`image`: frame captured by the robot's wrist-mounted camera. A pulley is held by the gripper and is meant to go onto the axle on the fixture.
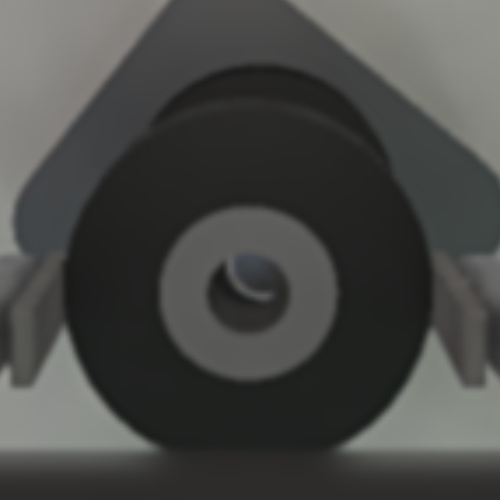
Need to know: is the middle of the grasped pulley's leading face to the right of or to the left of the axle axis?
left

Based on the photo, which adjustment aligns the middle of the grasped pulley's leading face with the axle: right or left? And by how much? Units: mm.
right, 1.6 mm
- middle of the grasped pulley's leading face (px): x=248, y=267
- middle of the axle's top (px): x=263, y=264
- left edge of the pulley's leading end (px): x=77, y=267
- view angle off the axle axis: 12 degrees
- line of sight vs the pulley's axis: 12 degrees
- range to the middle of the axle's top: 15.7 cm
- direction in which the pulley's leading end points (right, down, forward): [-0.01, -0.17, 0.99]

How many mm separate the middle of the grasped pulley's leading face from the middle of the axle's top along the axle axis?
Unclear when looking along the axis: roughly 0 to 12 mm. A look from the side would help.
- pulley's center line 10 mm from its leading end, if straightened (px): x=248, y=287
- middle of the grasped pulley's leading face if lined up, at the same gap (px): x=263, y=267
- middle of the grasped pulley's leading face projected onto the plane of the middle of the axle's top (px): x=248, y=264
